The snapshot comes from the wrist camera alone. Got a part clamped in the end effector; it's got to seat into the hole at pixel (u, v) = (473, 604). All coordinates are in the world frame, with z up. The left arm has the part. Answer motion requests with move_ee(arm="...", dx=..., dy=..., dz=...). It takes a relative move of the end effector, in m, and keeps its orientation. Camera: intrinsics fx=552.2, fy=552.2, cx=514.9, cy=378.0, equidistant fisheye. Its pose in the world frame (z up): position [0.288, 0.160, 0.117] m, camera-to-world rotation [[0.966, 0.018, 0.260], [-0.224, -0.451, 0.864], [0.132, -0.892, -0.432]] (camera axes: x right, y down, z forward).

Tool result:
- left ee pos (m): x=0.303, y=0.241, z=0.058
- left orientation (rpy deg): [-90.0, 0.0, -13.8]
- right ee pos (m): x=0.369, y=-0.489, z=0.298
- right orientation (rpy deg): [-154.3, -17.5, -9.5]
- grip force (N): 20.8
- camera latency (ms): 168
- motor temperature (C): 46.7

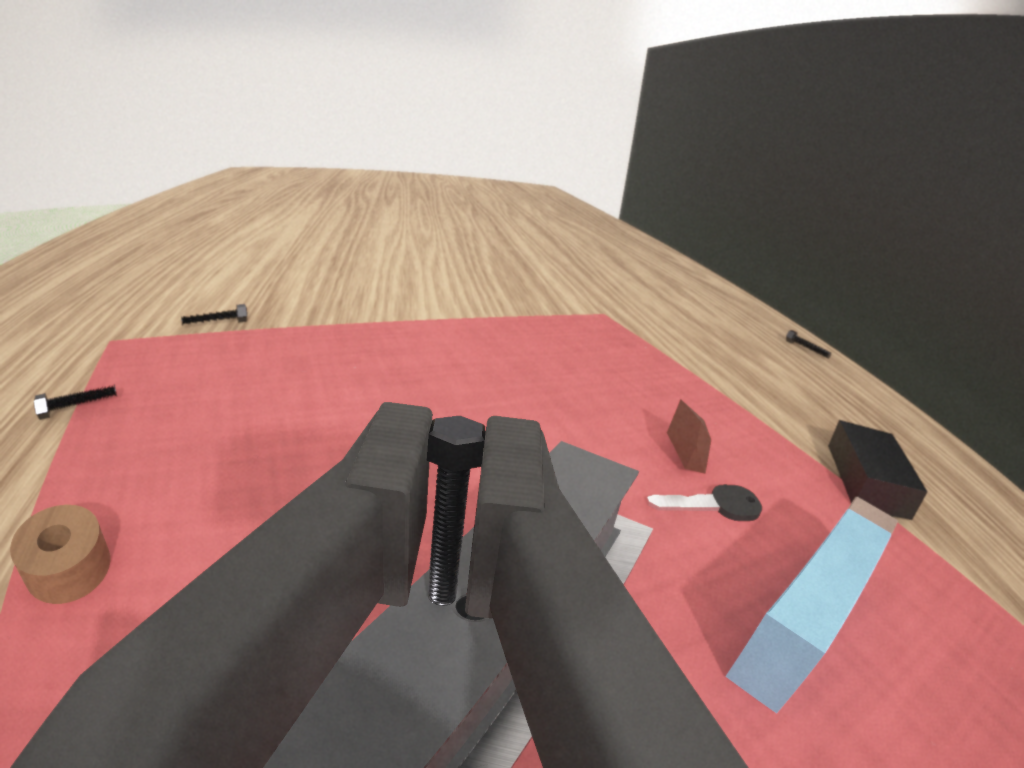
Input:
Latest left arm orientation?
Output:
[-90.0, 0.0, -13.8]
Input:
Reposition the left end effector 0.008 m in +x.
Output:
move_ee(arm="left", dx=0.008, dy=0.000, dz=0.000)
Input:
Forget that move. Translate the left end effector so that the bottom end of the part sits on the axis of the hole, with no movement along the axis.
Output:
move_ee(arm="left", dx=0.007, dy=-0.001, dz=0.000)
